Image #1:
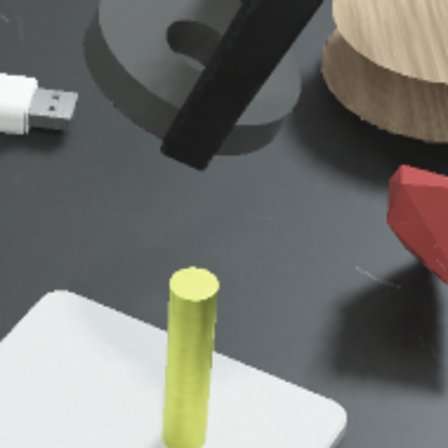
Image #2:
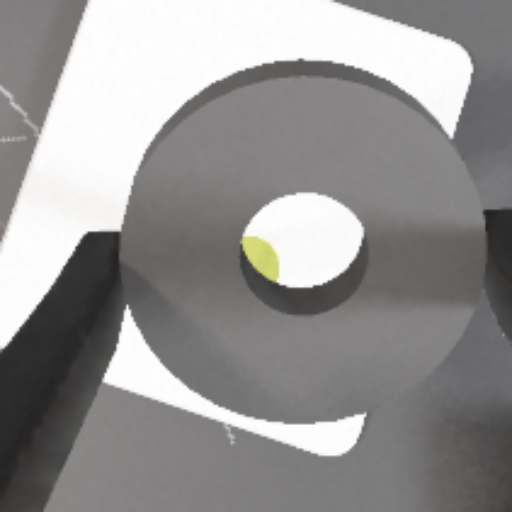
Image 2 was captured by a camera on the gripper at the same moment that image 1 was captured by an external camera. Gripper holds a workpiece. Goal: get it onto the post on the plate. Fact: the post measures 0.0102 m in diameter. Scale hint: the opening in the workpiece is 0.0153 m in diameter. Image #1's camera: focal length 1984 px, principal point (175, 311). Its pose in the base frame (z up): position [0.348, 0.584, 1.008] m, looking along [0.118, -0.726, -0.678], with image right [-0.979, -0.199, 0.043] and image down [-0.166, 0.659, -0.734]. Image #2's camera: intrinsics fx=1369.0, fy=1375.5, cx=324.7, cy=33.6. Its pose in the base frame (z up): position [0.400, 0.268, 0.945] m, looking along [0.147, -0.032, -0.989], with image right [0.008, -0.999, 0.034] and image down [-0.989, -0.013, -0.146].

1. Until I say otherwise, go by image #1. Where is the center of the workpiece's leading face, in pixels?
(183, 78)
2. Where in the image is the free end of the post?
(194, 284)
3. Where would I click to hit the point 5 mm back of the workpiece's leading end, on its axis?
(193, 60)
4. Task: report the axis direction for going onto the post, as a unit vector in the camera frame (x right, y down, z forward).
[-0.04, 0.73, 0.68]
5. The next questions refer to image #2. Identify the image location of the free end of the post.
(247, 269)
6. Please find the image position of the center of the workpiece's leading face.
(301, 229)
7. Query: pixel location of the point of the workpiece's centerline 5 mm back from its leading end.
(303, 244)
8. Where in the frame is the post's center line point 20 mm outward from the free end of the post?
(244, 272)
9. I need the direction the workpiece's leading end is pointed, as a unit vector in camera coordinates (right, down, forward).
[-0.05, -0.22, 0.97]
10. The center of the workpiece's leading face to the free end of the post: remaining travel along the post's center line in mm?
47.3 mm
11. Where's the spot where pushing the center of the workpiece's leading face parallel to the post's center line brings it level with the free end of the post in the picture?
(296, 231)
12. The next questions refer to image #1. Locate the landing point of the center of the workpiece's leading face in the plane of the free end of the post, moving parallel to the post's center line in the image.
(174, 256)
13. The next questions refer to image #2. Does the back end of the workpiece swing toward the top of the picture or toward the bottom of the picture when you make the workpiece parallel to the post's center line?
up
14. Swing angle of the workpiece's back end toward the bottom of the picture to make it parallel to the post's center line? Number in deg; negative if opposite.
-21
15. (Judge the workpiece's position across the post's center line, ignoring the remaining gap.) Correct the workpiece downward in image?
Yes
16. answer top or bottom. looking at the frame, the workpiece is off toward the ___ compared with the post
top
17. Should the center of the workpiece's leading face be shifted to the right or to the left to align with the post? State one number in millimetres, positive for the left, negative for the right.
7.8
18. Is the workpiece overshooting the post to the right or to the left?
right
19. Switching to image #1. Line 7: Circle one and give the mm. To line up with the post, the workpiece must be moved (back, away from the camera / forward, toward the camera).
Forward, toward the camera, 8.6 mm
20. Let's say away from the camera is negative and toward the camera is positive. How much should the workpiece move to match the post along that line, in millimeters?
+8.6 mm
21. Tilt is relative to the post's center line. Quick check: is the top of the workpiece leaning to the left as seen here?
No.
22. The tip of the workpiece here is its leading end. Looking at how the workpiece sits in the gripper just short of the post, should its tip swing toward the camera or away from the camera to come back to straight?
Its tip should swing 2° toward the camera.
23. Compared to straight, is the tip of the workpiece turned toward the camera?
No
